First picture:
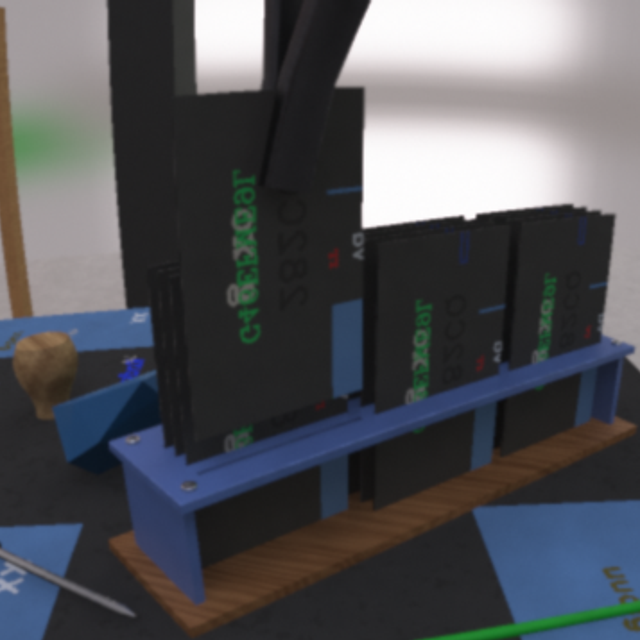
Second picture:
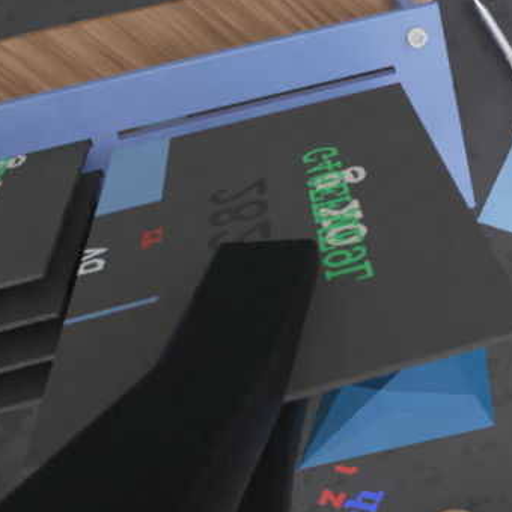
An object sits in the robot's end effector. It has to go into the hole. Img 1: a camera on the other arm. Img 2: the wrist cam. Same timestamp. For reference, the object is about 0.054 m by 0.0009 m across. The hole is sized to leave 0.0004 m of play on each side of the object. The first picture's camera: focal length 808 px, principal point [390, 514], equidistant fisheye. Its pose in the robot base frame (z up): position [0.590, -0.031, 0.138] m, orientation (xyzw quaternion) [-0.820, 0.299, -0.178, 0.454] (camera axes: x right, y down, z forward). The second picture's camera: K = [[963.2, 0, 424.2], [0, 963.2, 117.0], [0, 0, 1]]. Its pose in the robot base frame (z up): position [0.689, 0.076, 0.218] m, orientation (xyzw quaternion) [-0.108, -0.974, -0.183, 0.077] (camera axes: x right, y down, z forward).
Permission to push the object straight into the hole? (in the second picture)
Yes. It's lined up and straight, so slide it straight in.
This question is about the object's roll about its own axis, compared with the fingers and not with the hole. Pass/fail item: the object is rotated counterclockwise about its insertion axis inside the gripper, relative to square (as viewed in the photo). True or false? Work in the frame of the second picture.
True
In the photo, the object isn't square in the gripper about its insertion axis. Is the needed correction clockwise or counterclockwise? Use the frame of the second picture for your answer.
Clockwise
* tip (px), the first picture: [283, 413]
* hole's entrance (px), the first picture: [284, 443]
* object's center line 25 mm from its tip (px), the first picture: [279, 326]
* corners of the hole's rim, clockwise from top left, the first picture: [197, 472], [358, 417], [361, 419], [201, 474]
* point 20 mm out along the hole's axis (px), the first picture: [281, 376]
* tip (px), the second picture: [259, 118]
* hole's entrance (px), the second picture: [258, 102]
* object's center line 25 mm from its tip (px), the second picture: [264, 170]
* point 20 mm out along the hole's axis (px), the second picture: [262, 139]
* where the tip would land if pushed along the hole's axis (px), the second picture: [258, 102]
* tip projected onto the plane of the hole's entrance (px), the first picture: [284, 443]
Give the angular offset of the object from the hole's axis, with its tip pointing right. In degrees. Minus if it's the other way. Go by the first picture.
0
